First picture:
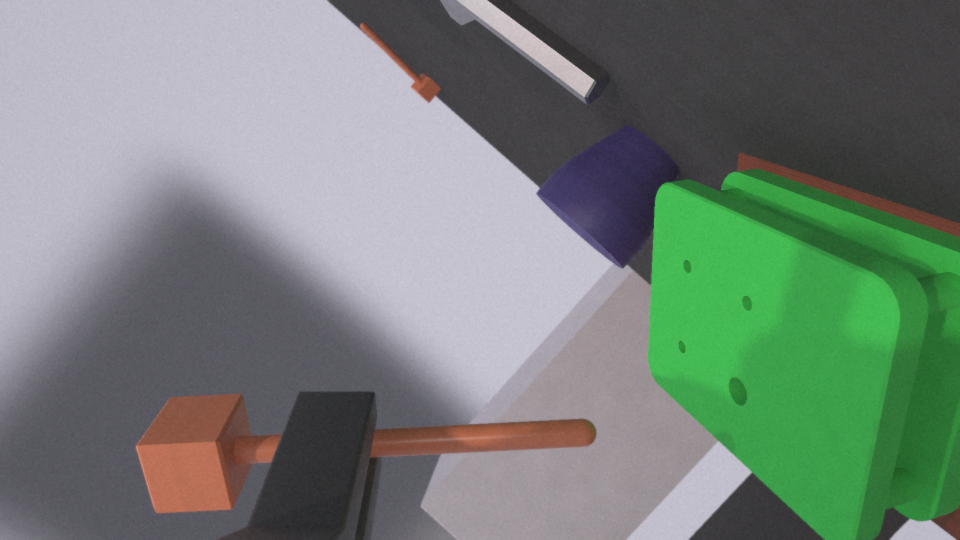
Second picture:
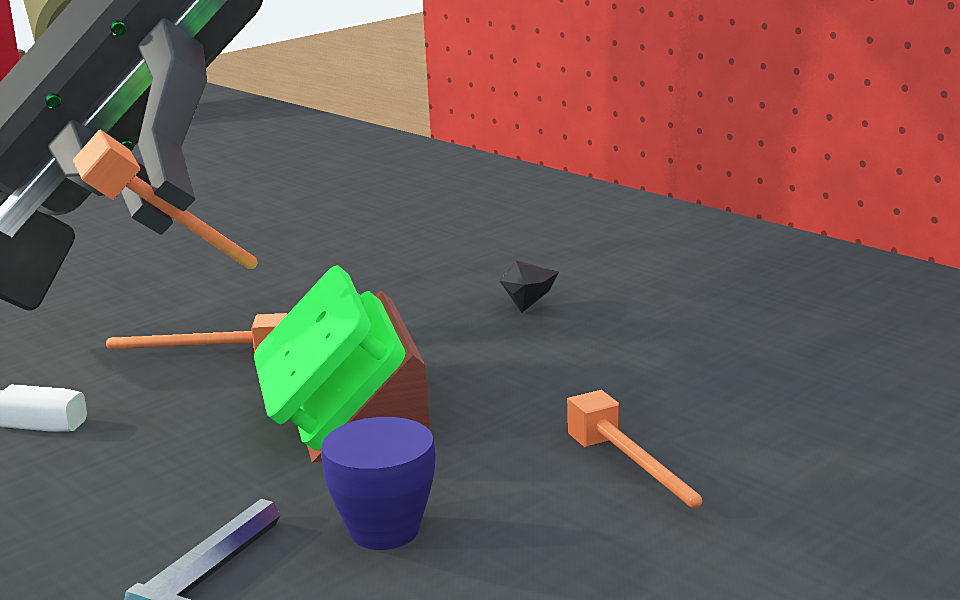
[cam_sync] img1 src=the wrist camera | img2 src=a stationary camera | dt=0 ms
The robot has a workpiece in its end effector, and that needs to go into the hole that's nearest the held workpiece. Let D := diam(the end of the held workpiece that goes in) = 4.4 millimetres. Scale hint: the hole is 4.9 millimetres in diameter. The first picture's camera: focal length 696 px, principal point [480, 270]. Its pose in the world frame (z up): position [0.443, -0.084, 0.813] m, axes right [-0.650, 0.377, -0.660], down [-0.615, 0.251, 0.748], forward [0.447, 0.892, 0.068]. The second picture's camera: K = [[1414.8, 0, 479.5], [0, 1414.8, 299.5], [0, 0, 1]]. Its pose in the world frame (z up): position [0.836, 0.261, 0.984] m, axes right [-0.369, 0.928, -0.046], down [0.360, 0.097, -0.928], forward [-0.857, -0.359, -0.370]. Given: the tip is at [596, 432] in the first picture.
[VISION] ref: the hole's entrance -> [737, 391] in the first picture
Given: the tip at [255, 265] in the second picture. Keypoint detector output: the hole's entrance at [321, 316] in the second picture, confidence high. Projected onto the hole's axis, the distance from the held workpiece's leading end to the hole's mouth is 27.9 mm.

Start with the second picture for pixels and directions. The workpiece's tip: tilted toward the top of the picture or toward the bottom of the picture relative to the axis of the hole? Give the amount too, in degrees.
Up, 4°
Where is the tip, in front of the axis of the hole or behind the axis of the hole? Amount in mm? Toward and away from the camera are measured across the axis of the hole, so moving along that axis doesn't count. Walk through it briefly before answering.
The second picture: tip at [255, 265], hole at [321, 316]
The first picture: tip at [596, 432], hole at [737, 391]
Let g be the gap along the axis, d the offset away from the second picture's camera, and s the offset downward in the second picture
s ≈ 0.4 mm
In the second picture it looks 27.0 mm out along the axis: 0.94 g + 0.34 d = 27.0
In the first picture it looks 22.3 mm out along the axis: 0.84 g - 0.48 d - 0.25 s = 22.3
Solving: g = 27.9 mm, d = 2.2 mm
Final answer: Behind, 2.2 mm
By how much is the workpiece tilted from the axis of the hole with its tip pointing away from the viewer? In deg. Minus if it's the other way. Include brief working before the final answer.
If it were straight, the workpiece would be seen about 74° from end-on
It's seen about 57° from end-on
Its rear end leans 74 - 57 = 17° toward the viewer, so its tip points away from the viewer
Final answer: 17
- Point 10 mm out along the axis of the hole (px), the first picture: [687, 404]
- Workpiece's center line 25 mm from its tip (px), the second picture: [199, 227]
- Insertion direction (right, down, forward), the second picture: [0.69, 0.59, 0.41]
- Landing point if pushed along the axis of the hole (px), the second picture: [318, 316]
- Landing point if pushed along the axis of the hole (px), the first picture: [745, 393]
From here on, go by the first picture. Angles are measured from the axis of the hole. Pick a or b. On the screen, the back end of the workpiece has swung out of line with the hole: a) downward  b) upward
b
